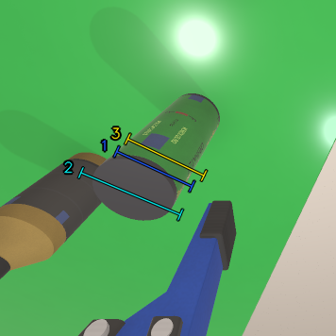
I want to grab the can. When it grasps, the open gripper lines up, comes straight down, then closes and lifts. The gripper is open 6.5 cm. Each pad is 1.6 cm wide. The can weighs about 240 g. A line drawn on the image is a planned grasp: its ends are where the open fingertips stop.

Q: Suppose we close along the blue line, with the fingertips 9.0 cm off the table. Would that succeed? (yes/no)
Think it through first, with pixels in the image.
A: Open fingertips: (116, 151) and (191, 186)
Way in: clear.
The fingers overlap it by 4.4 cm from their tips.
Width at the pads: 5.1 cm
Once gripped, the pads press on it about 15° from head-on.
Weight: about 240 g
Center of mass: (173, 144), 1.5 cm horizontally from the middle of where it's gripped
The pads can hold that.
Answer: yes
